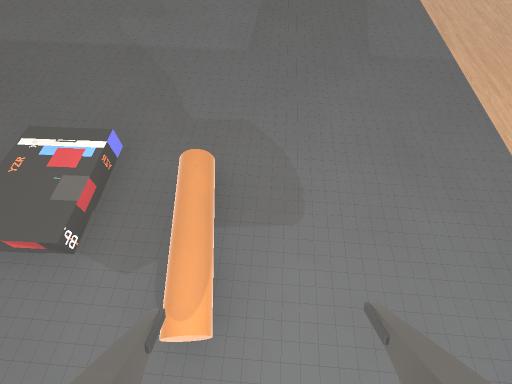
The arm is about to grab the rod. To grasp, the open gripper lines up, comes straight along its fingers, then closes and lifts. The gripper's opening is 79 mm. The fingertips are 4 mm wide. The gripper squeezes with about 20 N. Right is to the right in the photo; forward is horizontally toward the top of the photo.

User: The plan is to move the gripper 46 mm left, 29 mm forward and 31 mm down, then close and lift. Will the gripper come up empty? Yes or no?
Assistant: No

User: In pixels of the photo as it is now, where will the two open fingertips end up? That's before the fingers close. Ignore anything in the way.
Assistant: [108, 265] and [251, 261]
